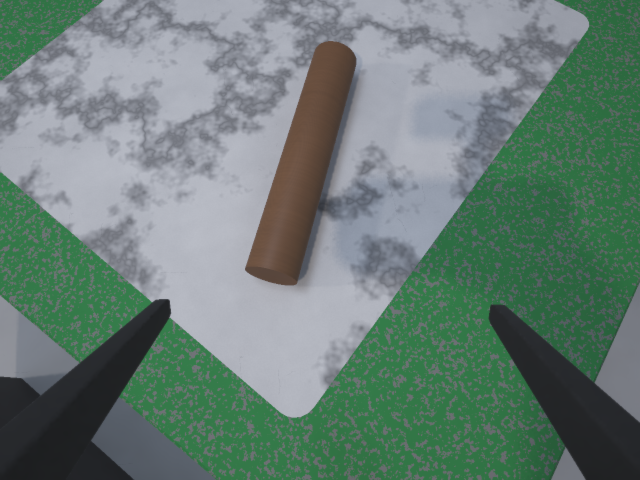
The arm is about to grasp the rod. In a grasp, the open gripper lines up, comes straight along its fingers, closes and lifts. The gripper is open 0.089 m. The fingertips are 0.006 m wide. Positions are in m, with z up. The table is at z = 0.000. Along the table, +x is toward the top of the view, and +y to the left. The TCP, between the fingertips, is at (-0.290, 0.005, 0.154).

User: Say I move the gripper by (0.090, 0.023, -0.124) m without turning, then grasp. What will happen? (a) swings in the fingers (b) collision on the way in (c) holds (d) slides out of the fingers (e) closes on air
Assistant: d

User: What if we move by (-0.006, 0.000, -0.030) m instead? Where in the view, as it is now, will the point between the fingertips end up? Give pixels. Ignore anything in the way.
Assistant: (328, 345)

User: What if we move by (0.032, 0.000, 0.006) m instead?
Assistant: (327, 195)

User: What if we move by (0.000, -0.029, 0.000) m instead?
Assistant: (432, 308)

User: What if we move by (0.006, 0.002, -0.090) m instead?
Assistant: (323, 335)

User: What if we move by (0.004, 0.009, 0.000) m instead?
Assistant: (295, 294)

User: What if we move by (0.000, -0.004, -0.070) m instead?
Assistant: (338, 342)

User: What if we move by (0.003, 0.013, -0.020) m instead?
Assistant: (287, 312)

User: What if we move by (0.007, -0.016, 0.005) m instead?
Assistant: (386, 281)
